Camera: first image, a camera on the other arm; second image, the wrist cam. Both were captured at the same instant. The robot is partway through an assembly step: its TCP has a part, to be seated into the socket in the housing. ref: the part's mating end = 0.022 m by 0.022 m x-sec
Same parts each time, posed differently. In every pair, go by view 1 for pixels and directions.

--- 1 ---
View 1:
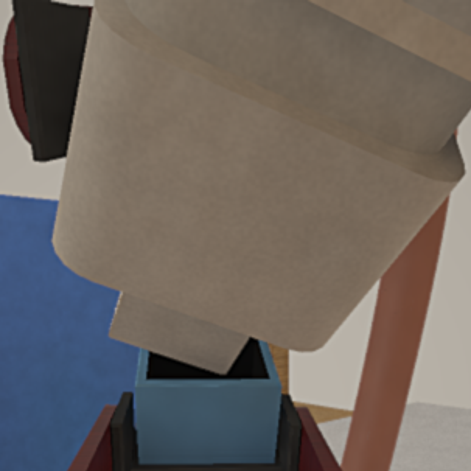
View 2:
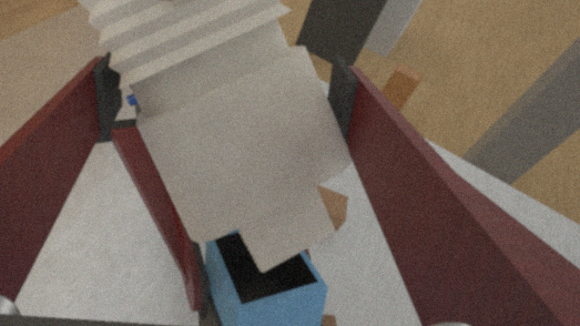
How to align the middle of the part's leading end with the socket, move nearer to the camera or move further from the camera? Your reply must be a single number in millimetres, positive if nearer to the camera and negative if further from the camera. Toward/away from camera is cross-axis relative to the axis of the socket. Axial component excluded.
0.2
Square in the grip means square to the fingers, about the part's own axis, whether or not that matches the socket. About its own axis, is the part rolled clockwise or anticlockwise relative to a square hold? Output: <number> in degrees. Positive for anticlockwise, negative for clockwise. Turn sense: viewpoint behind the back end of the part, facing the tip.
13
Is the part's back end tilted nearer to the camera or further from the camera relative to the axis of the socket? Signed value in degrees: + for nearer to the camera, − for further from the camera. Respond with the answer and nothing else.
24
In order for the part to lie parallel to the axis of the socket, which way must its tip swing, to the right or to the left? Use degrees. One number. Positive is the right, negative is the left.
19
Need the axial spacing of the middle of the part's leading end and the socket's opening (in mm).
7.6

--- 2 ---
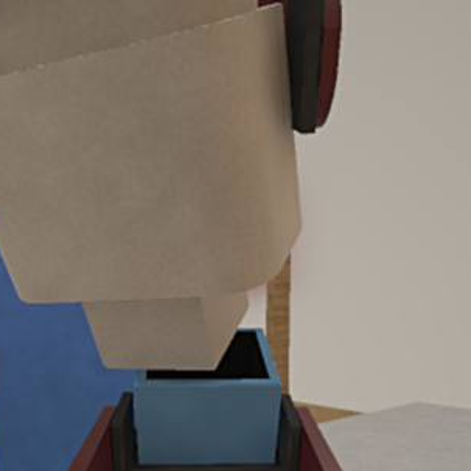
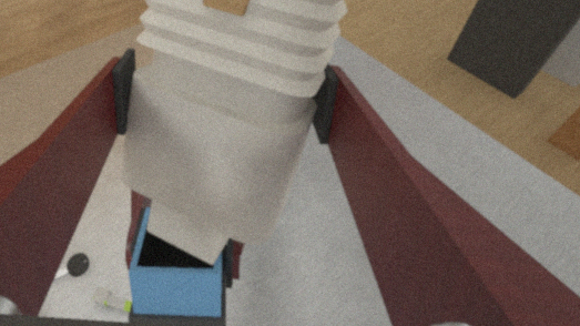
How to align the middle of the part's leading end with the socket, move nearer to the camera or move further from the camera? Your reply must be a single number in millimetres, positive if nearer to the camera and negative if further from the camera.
-1.3
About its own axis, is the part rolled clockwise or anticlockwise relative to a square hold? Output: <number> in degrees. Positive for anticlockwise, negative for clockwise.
-21
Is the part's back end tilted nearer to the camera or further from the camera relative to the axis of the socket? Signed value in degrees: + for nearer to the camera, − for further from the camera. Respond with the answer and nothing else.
4
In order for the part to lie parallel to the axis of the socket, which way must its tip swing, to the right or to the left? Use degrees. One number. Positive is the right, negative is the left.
-12
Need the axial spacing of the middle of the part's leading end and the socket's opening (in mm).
3.4

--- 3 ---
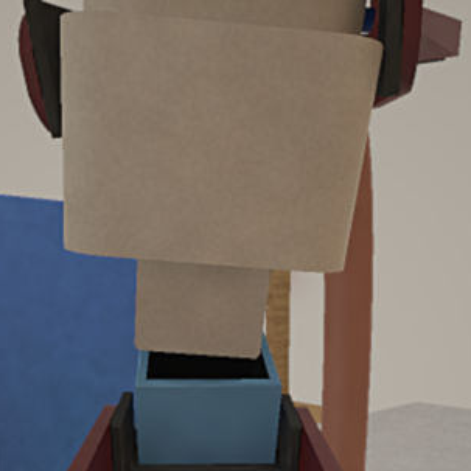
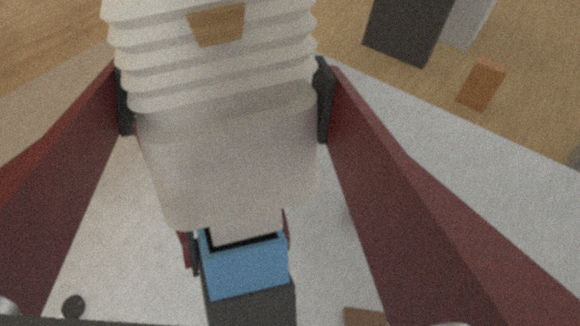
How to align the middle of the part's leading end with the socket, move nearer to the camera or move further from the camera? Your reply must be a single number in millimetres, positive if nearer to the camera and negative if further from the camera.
-0.2
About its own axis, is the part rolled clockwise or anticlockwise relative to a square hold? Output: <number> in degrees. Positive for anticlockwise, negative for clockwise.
13
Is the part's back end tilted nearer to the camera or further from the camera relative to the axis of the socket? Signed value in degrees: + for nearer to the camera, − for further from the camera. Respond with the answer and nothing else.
-8
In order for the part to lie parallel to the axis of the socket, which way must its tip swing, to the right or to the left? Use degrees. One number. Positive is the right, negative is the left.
4
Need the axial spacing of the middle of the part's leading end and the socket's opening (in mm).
3.3

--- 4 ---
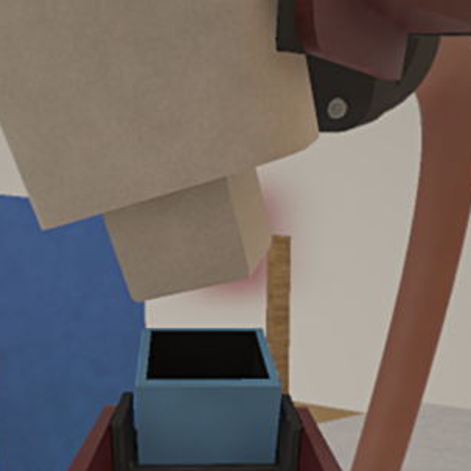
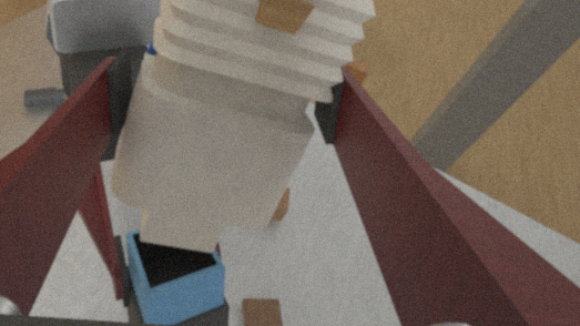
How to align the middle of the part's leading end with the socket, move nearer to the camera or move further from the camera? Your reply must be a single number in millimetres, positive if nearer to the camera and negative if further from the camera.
2.8
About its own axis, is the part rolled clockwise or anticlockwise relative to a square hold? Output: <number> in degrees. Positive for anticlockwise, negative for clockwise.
10
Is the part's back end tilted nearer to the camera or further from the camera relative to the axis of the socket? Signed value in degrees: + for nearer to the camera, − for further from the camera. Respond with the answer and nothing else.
-5
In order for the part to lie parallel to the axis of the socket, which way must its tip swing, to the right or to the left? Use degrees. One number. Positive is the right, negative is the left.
-17
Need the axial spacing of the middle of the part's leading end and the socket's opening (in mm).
15.1

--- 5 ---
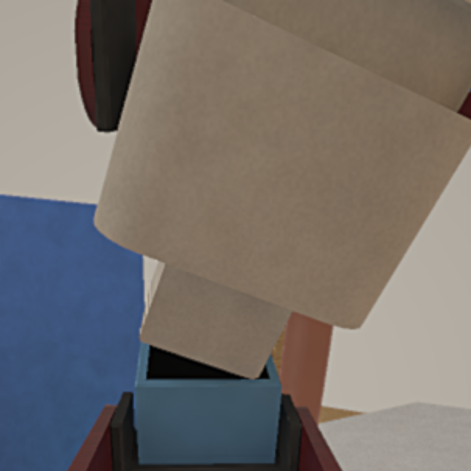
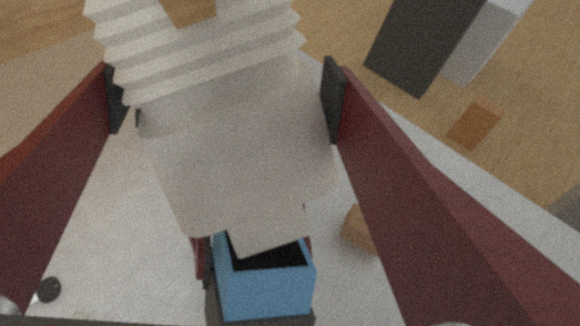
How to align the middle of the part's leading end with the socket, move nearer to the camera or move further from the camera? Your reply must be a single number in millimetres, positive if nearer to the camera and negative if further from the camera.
-1.9
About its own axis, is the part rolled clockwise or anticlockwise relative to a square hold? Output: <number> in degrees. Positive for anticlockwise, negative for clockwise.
9
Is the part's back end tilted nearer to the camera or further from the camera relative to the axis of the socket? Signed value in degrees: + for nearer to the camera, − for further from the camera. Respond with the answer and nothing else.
3
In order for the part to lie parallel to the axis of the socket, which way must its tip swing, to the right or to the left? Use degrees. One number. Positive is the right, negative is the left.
20
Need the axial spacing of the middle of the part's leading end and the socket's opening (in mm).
4.9

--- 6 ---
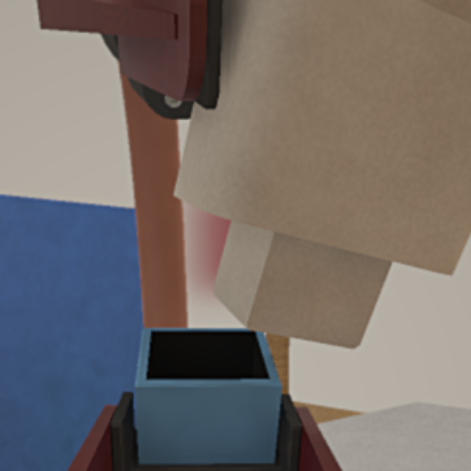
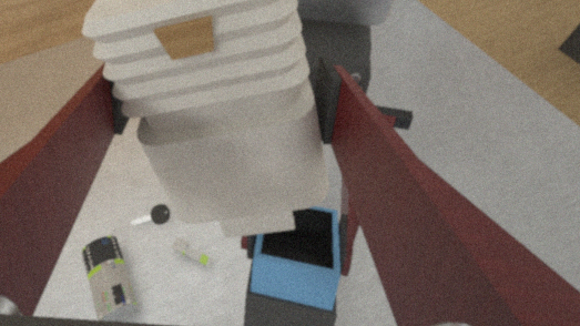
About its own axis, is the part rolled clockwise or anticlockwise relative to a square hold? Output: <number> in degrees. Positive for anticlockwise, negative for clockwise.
1
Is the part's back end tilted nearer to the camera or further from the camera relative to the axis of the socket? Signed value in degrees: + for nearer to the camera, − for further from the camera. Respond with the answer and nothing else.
-9
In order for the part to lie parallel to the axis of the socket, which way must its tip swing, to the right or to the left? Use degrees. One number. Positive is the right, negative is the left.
13
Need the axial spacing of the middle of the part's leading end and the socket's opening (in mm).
7.1
